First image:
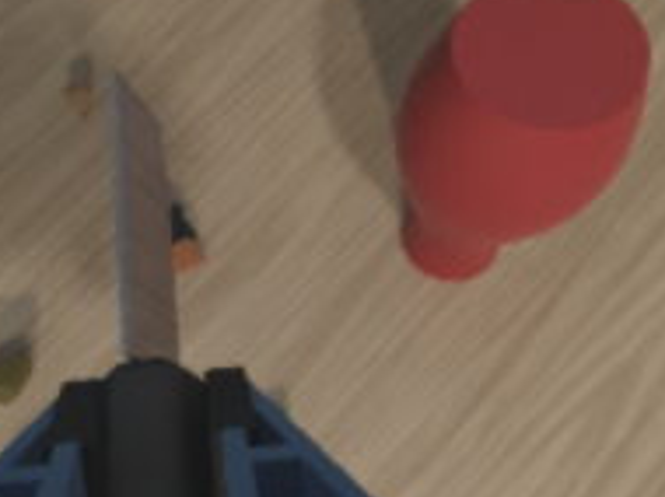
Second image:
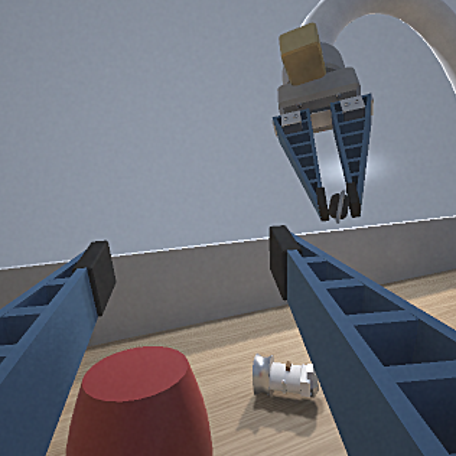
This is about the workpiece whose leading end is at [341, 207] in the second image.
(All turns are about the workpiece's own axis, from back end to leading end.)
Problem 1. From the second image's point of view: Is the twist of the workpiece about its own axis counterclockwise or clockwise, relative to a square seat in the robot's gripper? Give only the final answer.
clockwise

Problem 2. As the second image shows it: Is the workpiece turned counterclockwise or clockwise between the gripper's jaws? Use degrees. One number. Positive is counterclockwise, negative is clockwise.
-19

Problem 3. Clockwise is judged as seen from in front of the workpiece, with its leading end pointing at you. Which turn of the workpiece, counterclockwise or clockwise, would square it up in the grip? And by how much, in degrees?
counterclockwise, 19 degrees
